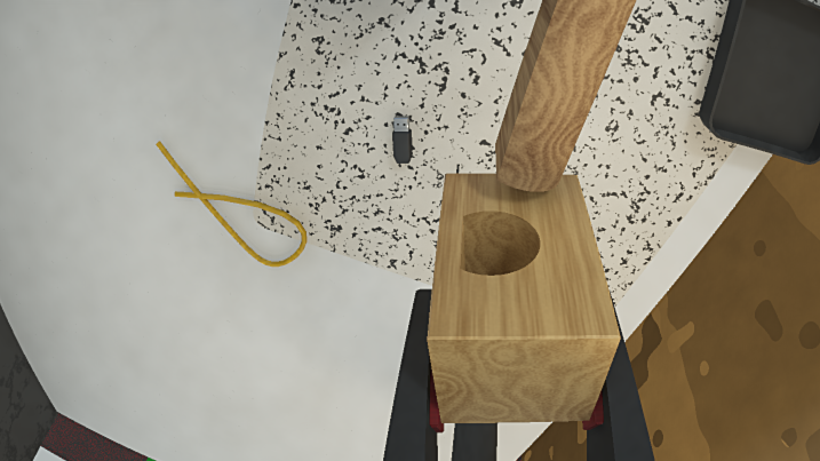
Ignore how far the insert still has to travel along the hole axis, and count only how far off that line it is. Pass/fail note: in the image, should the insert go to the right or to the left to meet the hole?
To the left
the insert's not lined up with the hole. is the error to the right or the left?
to the right
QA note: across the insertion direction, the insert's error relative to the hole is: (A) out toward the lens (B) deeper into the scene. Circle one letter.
B
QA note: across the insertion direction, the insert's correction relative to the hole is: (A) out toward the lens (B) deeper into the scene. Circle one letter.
A
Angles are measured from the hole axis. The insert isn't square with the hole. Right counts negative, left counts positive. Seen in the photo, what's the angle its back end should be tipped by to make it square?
14°
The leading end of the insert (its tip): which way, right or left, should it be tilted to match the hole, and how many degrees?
Right, 14°
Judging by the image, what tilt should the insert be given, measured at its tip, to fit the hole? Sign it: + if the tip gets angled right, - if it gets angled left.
14°
